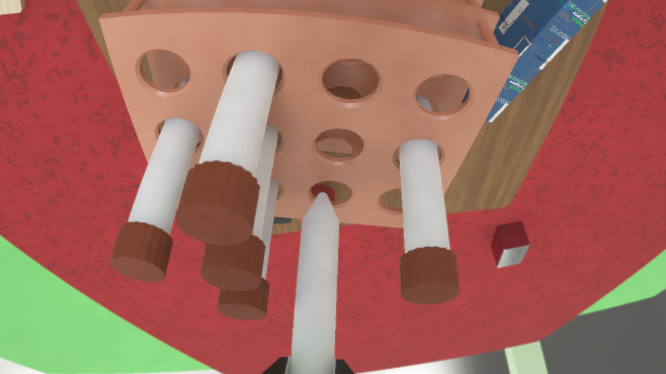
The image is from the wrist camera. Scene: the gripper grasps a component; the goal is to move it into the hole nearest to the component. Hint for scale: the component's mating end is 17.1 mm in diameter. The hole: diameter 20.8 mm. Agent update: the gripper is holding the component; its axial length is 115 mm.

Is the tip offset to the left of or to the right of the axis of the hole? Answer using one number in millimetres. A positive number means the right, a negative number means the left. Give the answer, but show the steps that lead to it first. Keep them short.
Tip at (322, 195), hole at (330, 195)
Gap along the axis ≈ 3.1 mm
Pushed straight in, it lands at (323, 189)
Its miss has a component of 8.1 px to the left
Scale that way ≈ 2.04 px/mm
Offset = 8.1 / 2.04 = 4.0 mm
Answer: -4.0
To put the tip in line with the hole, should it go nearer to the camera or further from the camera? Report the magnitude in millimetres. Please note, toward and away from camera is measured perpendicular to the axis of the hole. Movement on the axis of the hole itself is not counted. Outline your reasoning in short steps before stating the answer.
Tip at (322, 195), hole at (330, 195)
Gap along the axis ≈ 3.1 mm
Pushed straight in, it lands at (323, 189)
Its miss has a component of 5.1 px nearer to the camera
Scale that way ≈ 1.2 px/mm
Offset = 5.1 / 1.2 = 4.2 mm
Answer: further, 4.2 mm
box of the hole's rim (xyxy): [309, 182, 351, 207]
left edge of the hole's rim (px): (309, 194)
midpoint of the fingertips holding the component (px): (312, 369)
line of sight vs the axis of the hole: 54°
